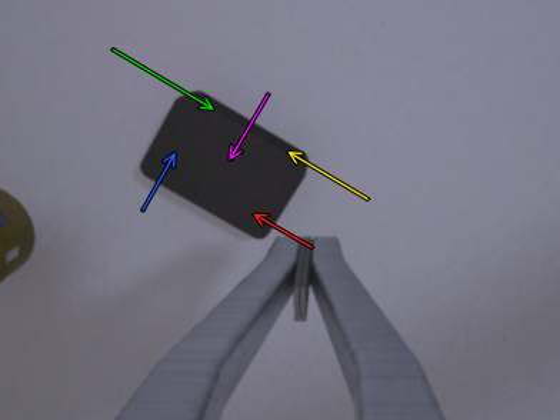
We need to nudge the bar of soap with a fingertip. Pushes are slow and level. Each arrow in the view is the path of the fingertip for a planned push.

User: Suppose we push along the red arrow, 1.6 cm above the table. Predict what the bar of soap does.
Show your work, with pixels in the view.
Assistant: The push goes from (311, 247) to (255, 214).
In the view, it goes mostly left.
The center of mass is at (228, 163).
The push's line passes below the center of mass.
Pushing left, below the center of mass, turns it clockwise.
Answer: It slides, and turns clockwise by about 15° (seen from above).
